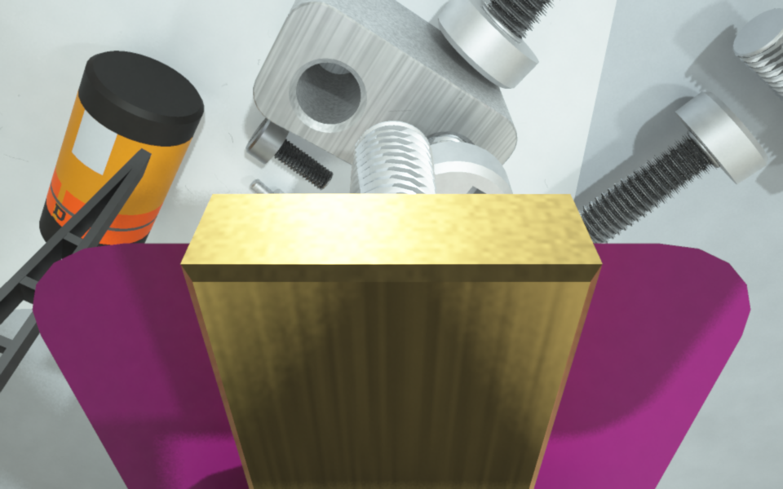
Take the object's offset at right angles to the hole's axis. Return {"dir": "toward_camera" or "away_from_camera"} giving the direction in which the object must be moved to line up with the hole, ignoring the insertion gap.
{"dir": "away_from_camera"}
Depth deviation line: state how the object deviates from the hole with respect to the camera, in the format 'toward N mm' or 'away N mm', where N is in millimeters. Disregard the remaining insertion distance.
toward 6.1 mm
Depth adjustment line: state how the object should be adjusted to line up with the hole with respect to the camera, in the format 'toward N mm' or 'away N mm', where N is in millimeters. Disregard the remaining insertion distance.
away 6.1 mm
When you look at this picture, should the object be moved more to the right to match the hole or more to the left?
left
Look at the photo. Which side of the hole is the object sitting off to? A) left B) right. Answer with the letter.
B
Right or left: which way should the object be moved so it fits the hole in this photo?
left
